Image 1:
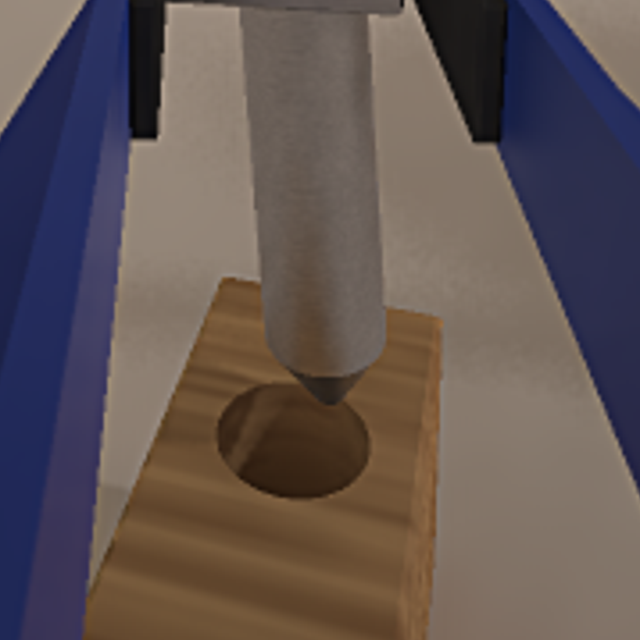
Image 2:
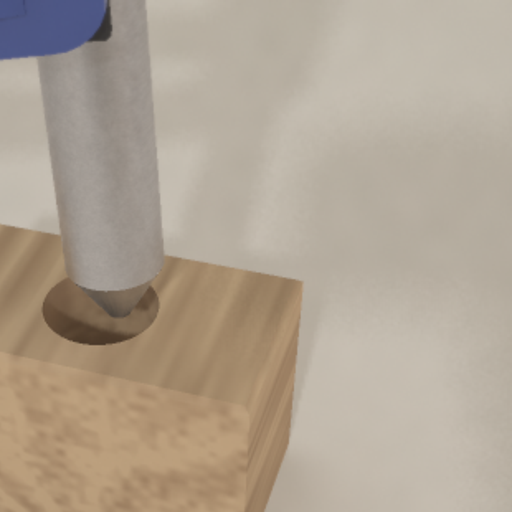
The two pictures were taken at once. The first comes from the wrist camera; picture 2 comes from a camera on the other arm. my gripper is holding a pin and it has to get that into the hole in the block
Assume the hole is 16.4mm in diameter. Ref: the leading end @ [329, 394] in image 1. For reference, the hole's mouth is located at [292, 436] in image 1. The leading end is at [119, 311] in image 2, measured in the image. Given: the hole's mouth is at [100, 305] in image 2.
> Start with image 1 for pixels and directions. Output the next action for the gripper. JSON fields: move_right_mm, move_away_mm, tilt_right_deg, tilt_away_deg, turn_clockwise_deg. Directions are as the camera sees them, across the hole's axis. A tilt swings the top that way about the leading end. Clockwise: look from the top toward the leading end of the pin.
{"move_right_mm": -3.8, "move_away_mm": -3.5, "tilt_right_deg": 4, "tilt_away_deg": 4, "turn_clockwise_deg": 0}
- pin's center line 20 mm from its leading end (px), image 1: [318, 231]
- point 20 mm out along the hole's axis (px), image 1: [295, 264]
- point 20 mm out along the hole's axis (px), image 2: [93, 186]
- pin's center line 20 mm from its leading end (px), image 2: [106, 181]
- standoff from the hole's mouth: 0.26 cm
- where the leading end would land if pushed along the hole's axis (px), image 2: [120, 326]
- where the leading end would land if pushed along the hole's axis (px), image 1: [328, 416]
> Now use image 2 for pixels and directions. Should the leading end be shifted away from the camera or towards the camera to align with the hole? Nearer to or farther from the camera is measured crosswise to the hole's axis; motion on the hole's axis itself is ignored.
away
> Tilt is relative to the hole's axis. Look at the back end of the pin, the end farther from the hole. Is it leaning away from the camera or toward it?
Away
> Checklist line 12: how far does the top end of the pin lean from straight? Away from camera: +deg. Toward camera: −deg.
5°
